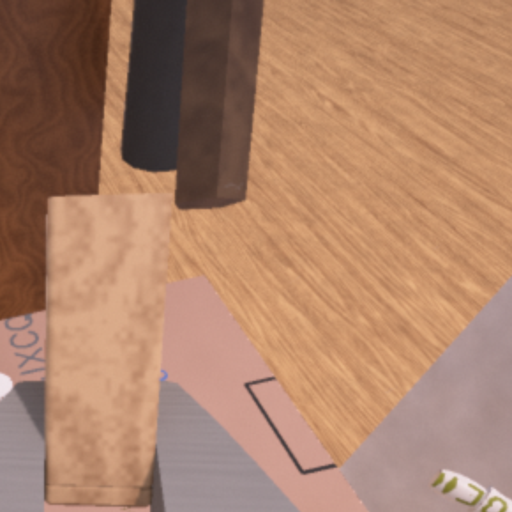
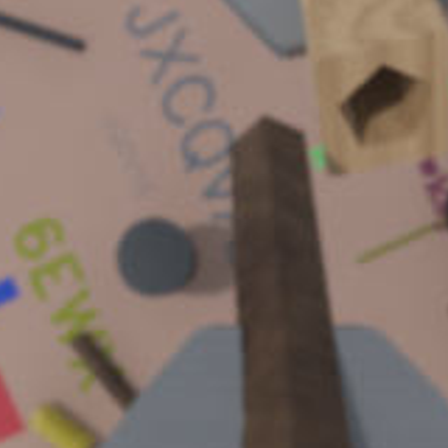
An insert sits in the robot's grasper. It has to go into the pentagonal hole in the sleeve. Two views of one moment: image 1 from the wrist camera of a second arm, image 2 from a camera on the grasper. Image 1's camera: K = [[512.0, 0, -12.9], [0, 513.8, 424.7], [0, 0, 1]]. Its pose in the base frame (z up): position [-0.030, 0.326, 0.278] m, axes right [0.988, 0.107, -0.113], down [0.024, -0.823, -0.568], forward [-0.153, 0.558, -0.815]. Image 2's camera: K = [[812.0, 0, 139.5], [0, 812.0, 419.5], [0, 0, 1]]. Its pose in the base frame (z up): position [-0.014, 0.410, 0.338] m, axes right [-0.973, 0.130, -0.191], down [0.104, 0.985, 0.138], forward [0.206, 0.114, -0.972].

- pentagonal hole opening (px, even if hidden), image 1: [103, 206]
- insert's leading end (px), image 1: [206, 204]
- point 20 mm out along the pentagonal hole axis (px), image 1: [109, 31]
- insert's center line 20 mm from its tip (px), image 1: [219, 30]
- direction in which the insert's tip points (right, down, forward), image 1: [0.02, 0.97, 0.23]
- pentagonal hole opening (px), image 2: [385, 108]
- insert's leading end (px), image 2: [268, 149]
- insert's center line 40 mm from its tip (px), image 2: [291, 399]
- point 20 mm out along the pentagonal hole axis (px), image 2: [413, 213]
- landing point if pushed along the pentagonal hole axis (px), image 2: [268, 148]
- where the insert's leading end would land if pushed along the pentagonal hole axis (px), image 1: [206, 205]
